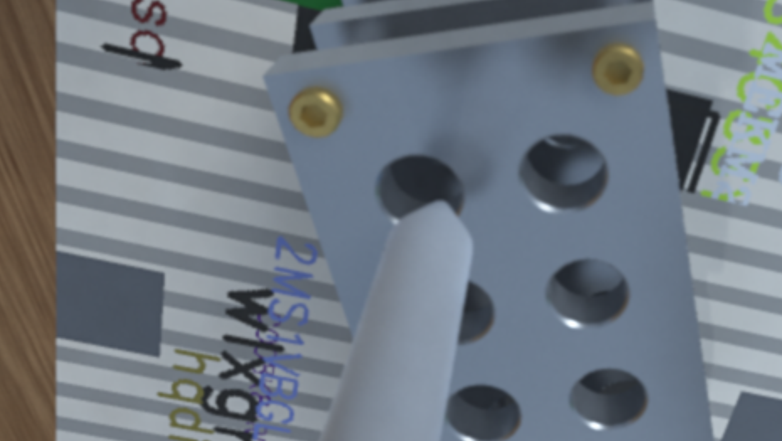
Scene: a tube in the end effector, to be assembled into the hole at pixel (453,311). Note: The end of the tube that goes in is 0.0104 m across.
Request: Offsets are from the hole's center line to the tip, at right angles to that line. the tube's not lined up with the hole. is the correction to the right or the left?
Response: to the right
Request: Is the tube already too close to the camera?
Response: Yes
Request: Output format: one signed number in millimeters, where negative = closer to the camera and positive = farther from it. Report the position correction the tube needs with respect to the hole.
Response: 16.8
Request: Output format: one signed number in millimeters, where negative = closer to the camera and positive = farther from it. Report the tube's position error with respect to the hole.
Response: -16.8
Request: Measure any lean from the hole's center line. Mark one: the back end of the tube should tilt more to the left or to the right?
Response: left
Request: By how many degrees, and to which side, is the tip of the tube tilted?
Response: 2° to the left
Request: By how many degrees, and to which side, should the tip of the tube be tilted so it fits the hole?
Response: 2° to the right
